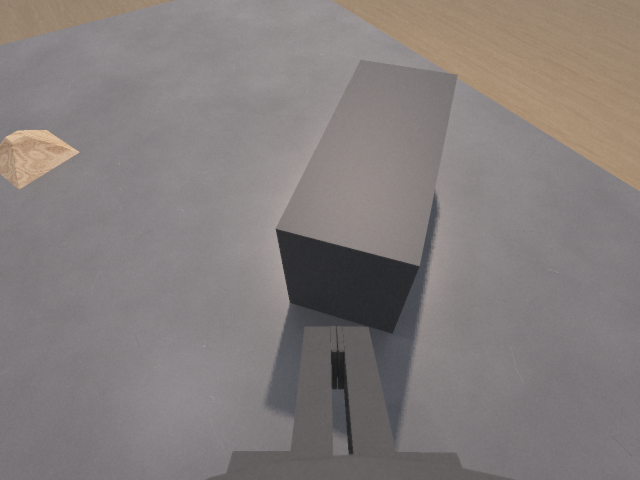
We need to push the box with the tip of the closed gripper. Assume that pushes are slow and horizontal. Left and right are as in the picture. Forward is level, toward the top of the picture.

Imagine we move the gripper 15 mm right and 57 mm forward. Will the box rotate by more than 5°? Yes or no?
No

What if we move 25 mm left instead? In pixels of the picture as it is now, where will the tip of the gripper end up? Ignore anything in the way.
(263, 344)

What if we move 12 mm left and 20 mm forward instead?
(303, 291)

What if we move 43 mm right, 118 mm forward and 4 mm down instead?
(408, 133)
